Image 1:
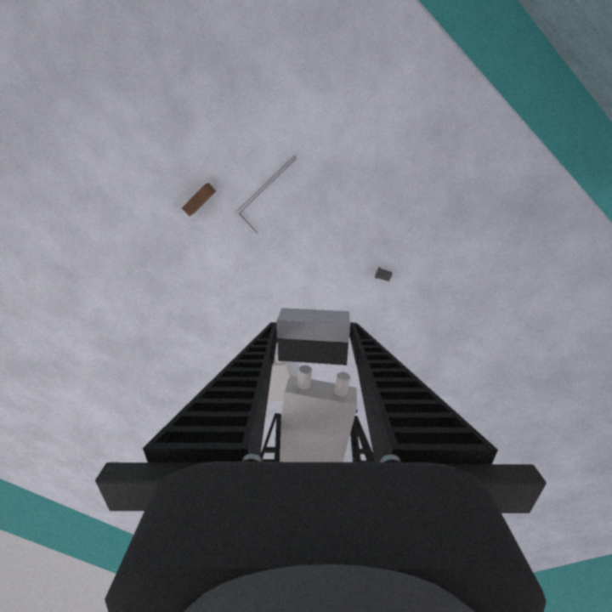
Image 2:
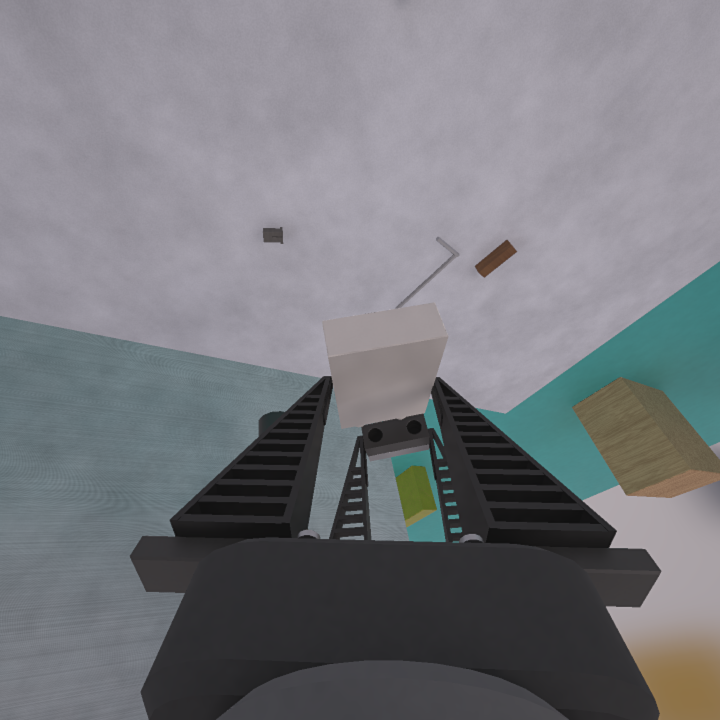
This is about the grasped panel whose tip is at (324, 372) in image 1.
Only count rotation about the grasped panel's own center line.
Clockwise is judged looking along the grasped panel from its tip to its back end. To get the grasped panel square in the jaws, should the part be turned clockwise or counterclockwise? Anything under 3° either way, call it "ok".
counterclockwise

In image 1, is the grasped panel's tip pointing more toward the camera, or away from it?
toward

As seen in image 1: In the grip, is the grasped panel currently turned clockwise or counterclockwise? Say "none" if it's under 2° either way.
clockwise

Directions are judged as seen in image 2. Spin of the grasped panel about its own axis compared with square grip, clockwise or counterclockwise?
counterclockwise
